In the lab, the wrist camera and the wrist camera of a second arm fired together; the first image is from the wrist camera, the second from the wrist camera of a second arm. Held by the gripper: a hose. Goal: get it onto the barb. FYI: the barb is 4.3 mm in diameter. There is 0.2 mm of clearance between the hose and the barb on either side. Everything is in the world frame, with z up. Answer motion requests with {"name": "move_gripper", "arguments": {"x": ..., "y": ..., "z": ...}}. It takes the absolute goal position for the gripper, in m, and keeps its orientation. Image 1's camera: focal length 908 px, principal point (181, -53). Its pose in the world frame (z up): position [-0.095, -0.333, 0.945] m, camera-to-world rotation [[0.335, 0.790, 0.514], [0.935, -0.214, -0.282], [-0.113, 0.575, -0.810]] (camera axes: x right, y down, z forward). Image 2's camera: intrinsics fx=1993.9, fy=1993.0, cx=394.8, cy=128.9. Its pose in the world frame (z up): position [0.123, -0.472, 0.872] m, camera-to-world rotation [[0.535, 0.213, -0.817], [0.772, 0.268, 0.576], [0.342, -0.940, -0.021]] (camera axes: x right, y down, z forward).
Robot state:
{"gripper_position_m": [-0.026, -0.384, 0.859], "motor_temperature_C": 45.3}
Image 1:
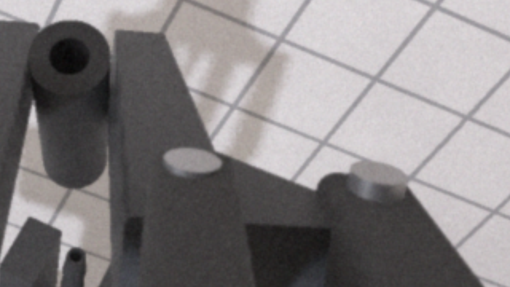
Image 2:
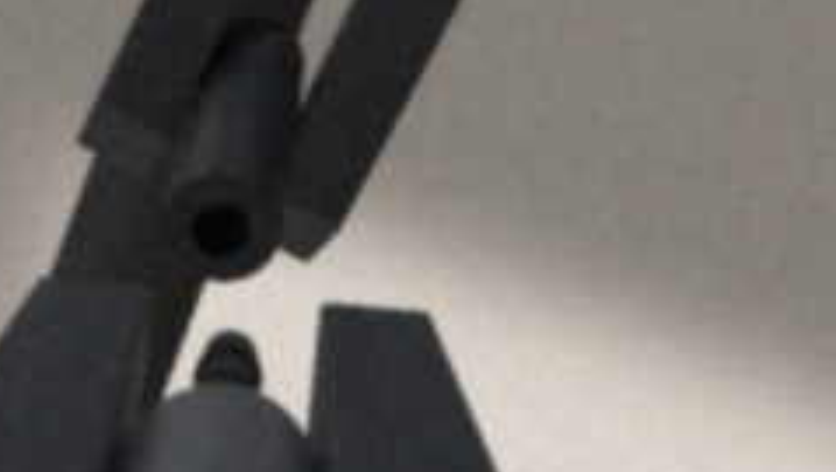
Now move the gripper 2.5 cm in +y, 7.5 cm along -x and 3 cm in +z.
{"name": "move_gripper", "arguments": {"x": -0.101, "y": -0.359, "z": 0.889}}
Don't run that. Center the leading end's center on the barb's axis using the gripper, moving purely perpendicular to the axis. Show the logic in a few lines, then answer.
Now at [-0.026, -0.384, 0.859]
Move by [0.001, 0.002, 0.000]
x: -0.026 + 0.001 = -0.025
y: -0.384 + 0.002 = -0.382
z: 0.859 + 0.000 = 0.859
So: {"name": "move_gripper", "arguments": {"x": -0.025, "y": -0.382, "z": 0.859}}
